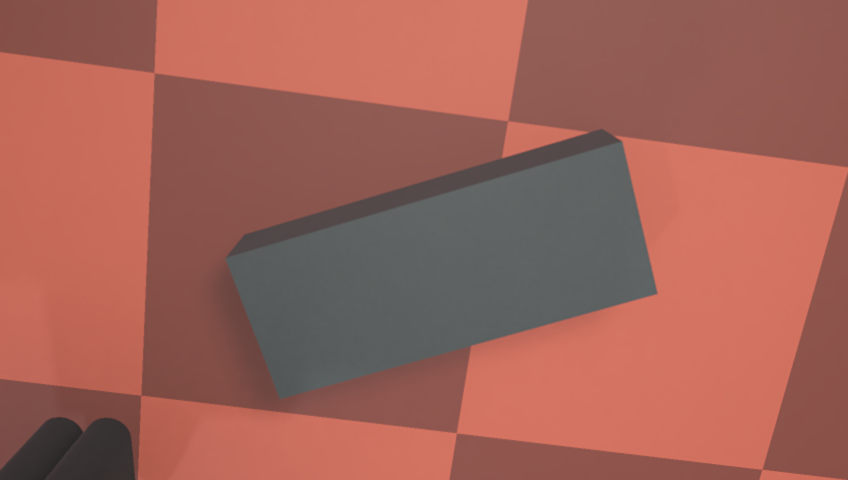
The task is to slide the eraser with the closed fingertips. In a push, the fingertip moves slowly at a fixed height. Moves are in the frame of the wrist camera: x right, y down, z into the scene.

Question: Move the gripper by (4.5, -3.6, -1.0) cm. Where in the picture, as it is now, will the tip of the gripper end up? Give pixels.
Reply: (368, 258)

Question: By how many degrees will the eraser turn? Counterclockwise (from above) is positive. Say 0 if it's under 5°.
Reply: -20
